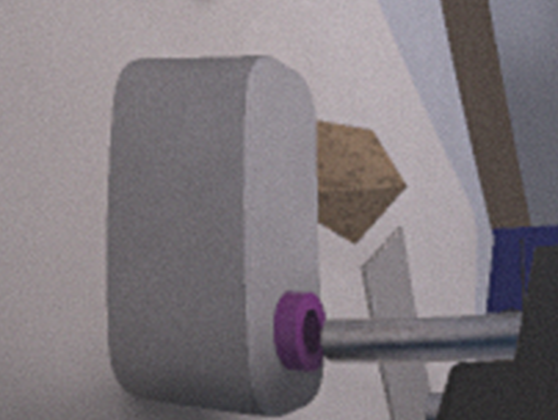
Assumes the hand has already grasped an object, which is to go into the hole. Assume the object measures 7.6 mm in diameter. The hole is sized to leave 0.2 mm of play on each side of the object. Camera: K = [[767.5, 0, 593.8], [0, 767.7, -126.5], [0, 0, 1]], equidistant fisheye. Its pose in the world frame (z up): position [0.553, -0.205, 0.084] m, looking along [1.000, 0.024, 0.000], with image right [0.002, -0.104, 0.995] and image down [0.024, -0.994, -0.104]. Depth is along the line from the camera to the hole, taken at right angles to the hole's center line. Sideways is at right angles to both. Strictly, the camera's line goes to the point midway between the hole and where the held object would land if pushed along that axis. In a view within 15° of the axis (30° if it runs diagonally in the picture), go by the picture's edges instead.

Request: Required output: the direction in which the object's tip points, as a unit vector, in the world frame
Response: [-0.04, -0.01, -1.00]

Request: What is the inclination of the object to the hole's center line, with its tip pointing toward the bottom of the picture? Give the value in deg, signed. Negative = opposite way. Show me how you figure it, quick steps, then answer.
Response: Tip at (330, 340)
20 mm back along its center line: (449, 339)
If it were straight, that would be at (448, 343)
The difference has a component of 3.9 px toward the top of the picture
At about 6.01 px/mm, that's 3.9 / 6.01 = 0.6 mm
Its rear end leans asin(0.6 / 20) = 2° that way, so its tip points toward the bottom of the picture
Final answer: +2

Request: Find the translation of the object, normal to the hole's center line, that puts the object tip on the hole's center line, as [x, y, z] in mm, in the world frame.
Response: [0.0, 1.6, 0.0]

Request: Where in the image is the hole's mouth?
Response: (312, 332)

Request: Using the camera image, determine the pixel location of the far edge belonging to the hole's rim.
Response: (321, 332)

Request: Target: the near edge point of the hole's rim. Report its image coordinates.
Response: (302, 331)

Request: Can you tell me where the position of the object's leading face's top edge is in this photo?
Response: (329, 318)

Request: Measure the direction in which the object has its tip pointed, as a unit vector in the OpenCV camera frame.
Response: [-0.99, 0.11, -0.04]

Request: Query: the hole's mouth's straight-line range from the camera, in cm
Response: 13.5 cm

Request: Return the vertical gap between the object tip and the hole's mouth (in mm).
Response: 2.9 mm

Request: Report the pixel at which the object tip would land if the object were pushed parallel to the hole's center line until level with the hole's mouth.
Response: (314, 339)
